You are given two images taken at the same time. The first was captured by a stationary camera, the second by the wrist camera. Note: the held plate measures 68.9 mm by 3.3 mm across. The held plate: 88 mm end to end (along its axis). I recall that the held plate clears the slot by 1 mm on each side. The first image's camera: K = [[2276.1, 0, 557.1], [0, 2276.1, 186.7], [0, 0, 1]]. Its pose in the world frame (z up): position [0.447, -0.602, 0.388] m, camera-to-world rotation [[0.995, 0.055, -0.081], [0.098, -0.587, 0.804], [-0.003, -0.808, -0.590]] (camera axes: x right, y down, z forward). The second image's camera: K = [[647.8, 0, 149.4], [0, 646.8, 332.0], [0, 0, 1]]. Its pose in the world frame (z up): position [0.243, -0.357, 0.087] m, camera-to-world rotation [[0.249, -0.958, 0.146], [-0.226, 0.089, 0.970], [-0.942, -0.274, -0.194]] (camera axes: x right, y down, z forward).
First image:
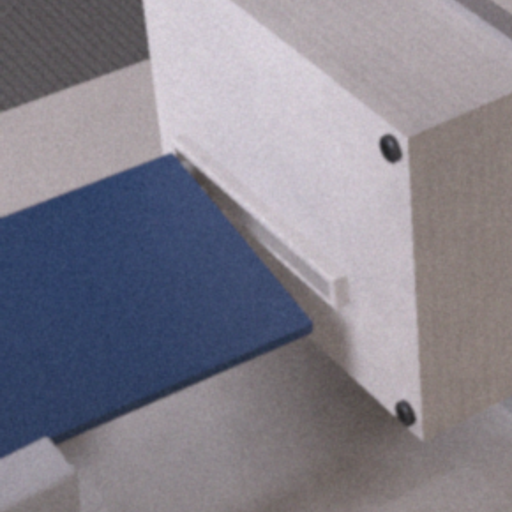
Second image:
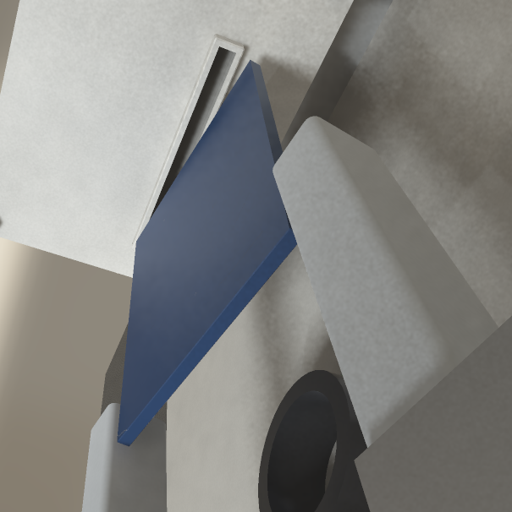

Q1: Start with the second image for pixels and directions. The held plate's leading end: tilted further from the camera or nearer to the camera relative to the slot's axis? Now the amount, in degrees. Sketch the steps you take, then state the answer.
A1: If it were straight, the held plate would be seen about 24° from end-on
It's seen about 26° from end-on
Its rear end leans 26 - 24 = 2° further from the camera, so its leading end points nearer to the camera
So: 2 degrees nearer
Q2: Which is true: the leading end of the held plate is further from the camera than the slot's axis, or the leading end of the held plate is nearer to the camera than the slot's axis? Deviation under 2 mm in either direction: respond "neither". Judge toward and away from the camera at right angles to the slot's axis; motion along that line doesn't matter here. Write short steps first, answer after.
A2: The second image: leading end at x=192, y=161, slot at x=182, y=160
The first image: leading end at x=240, y=239, slot at x=249, y=221
Let g be the gap along the axis, d the offset away from the second image's camera, and s the offset to the right in the second image
s ≈ 3.0 mm
In the second image it looks 0.7 mm out along the axis: 0.41 g + 0.91 d - 0.02 s = 0.7
In the first image it looks 3.7 mm out along the axis: 0.92 g + 0.37 d + 0.1 s = 3.7
Solving: g = 4.1 mm, d = -1.0 mm
So: neither
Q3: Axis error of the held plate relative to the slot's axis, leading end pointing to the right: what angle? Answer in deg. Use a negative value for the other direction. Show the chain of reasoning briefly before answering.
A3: Leading end at x=192, y=161
50 mm back along its center line: x=194, y=252
If it were straight, that would be at x=197, y=246
The difference has a component of 3.5 px to the left
At about 3.99 px/mm, that's 3.5 / 3.99 = 0.9 mm
Its rear end leans asin(0.9 / 50) = 1° that way, so its leading end points to the right
So: 1
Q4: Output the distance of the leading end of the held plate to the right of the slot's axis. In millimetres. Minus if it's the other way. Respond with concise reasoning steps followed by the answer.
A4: Leading end at x=192, y=161, slot at x=182, y=160
Gap along the axis ≈ 4.1 mm
Pushed straight in, it lands at x=191, y=156
Its miss has a component of 9.5 px to the right
Scale that way ≈ 3.17 px/mm
Offset = 9.5 / 3.17 = 3.0 mm
So: 3.0
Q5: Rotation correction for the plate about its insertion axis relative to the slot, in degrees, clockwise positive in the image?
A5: -9
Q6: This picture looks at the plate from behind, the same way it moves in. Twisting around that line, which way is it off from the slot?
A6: Clockwise.
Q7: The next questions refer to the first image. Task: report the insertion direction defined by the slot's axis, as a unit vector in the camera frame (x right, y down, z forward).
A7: [0.79, -0.37, 0.50]
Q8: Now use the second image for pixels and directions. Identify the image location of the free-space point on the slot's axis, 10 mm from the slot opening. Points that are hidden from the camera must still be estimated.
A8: x=182, y=173
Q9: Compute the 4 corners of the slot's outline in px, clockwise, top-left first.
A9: x=219, y=46, x=236, y=53, x=152, y=251, x=138, y=247
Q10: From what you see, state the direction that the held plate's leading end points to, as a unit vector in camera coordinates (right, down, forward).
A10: [0.04, -0.66, 0.75]
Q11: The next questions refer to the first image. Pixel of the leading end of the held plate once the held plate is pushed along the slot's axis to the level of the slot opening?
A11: x=255, y=232
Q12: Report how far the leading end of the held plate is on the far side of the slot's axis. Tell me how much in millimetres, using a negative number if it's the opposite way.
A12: -0.2
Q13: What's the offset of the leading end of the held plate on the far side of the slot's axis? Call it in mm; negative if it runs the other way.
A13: -0.2
